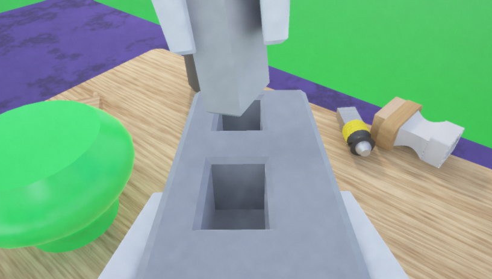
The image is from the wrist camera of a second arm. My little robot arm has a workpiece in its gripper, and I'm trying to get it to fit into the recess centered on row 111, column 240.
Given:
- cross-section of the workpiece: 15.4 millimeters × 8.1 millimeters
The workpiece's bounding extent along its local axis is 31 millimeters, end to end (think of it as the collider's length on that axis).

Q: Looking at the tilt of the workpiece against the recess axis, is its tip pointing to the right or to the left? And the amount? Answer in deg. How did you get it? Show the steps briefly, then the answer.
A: Tip at (239, 99)
10 mm back along its center line: (233, 54)
If it were straight, that would be at (238, 53)
The difference has a component of 5.2 px to the left
At about 5.05 px/mm, that's 5.2 / 5.05 = 1.0 mm
Its back end leans asin(1.0 / 10) = 6° that way, so its tip points to the right
Answer: right, 6 deg
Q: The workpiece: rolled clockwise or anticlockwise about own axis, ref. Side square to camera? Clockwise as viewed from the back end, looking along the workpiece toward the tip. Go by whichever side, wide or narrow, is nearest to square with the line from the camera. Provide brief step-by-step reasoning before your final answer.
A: Across its tip, its midline runs from (226, 98) to (253, 100)
Square to the camera, that would run from (224, 101) to (254, 97)
So it's rolled about 29° clockwise
Answer: clockwise
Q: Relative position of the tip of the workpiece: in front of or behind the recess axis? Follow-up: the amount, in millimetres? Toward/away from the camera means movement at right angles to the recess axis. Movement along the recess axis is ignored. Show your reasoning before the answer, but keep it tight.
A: Tip at (239, 99), recess at (240, 111)
Gap along the axis ≈ 13.5 mm
Pushed straight in, it lands at (241, 151)
Its miss has a component of 39.8 px toward the viewer
Scale that way ≈ 1.92 px/mm
Offset = 39.8 / 1.92 = 20.7 mm
Answer: in front, 20.7 mm
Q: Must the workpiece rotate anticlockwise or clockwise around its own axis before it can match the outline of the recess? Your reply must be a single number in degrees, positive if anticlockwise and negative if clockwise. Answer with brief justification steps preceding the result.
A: Across its tip, its midline runs from (226, 98) to (253, 100)
Matched to the recess, that would run from (224, 101) to (254, 97)
So it's rolled about 24° clockwise
Answer: 24
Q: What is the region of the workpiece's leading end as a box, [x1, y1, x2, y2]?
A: [211, 85, 265, 116]
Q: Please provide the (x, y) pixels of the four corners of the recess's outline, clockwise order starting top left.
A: (220, 96), (260, 96), (262, 128), (215, 128)
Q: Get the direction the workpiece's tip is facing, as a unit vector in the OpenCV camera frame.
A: [0.12, 0.82, 0.56]
